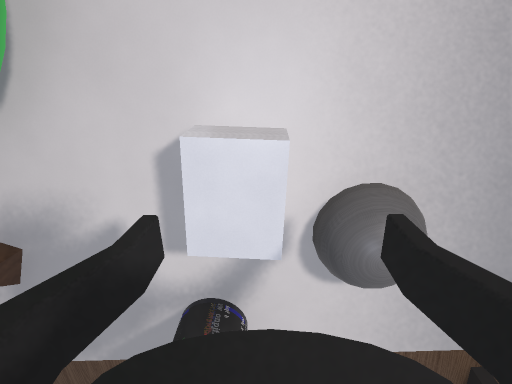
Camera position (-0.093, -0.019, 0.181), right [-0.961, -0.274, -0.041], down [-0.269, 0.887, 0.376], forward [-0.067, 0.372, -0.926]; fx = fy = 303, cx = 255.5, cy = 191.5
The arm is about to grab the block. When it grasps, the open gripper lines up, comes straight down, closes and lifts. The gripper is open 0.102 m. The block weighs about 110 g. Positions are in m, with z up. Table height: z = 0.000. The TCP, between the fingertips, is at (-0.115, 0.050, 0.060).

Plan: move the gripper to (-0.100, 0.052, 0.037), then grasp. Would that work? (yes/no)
no

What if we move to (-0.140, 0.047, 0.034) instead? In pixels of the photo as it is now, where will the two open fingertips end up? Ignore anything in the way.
(222, 221) and (412, 220)

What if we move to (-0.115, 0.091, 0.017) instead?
(173, 257) and (332, 257)

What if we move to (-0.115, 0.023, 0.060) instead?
(171, 187) and (410, 184)

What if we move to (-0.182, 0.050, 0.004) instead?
(290, 220) and (451, 219)

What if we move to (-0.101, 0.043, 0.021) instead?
(162, 187) and (341, 185)

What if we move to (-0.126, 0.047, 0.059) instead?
(185, 237) and (408, 236)

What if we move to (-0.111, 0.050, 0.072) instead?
(142, 249) and (384, 249)
